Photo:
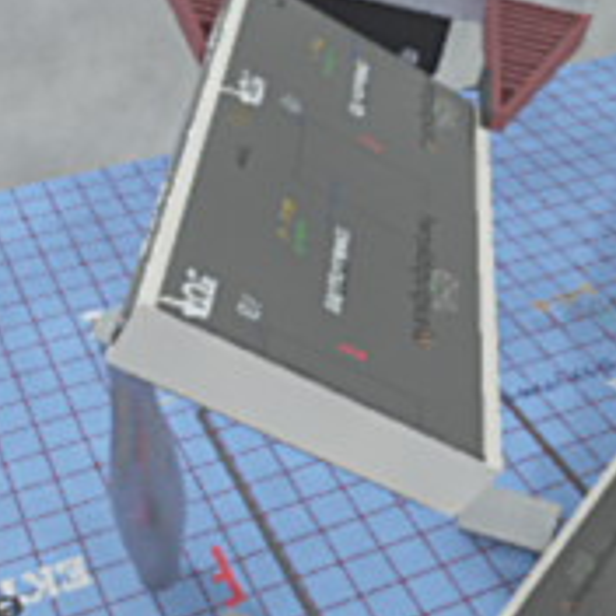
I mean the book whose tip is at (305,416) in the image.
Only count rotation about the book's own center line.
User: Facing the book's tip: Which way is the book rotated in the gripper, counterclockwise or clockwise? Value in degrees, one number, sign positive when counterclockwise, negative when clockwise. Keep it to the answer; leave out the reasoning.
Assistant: -18.6
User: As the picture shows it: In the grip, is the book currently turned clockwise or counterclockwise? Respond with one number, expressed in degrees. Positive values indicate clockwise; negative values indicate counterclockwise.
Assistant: +18.6
